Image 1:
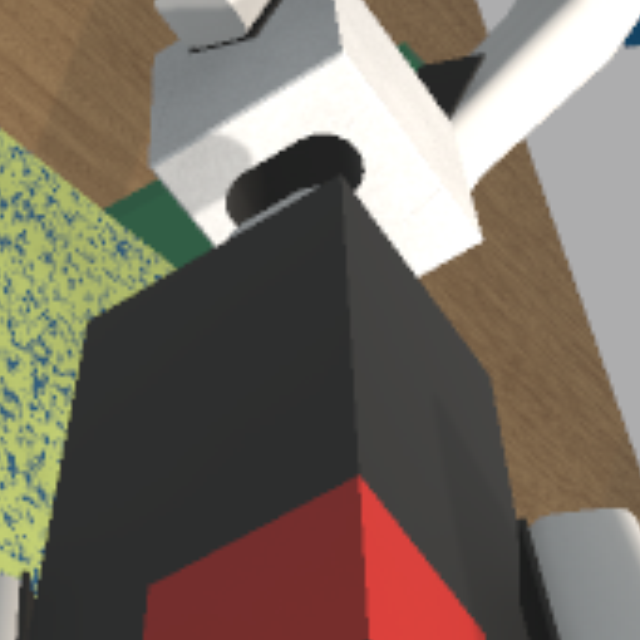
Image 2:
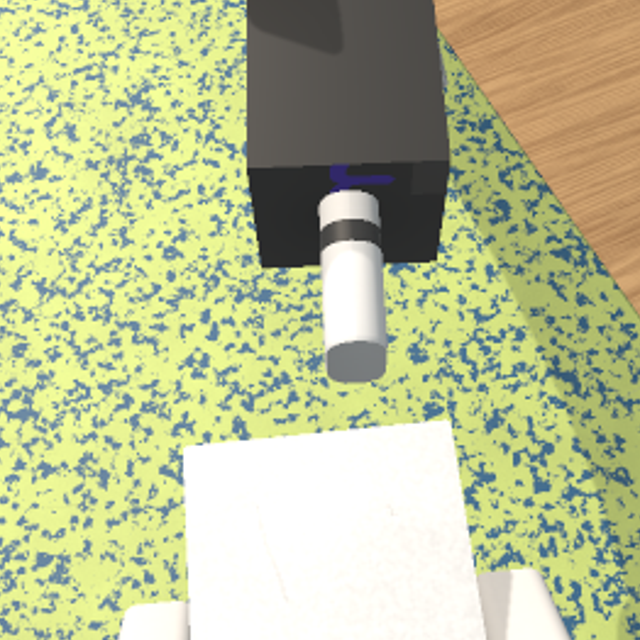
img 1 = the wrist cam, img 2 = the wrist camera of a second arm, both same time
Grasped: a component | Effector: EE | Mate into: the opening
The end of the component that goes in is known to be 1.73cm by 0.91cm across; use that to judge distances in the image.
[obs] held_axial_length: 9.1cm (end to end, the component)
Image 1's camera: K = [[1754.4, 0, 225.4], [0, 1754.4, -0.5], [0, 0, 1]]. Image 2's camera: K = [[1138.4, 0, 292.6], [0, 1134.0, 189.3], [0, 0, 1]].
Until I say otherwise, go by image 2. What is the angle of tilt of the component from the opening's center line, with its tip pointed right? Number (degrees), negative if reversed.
-4
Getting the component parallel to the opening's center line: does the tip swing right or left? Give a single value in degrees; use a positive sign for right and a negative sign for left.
4
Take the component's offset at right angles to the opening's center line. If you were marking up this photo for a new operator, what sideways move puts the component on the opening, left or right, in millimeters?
Left, 2.7 mm
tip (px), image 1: (289,234)
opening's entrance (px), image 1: (294,186)
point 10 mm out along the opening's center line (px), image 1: (298,229)
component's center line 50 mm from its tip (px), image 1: (290,505)
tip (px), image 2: (356,363)
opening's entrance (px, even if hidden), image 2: (349,464)
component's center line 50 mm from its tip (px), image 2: (341,84)
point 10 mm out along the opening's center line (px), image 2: (341,396)
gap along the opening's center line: 14.7 mm
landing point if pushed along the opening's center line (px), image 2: (368,462)
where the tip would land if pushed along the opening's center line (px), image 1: (283,170)
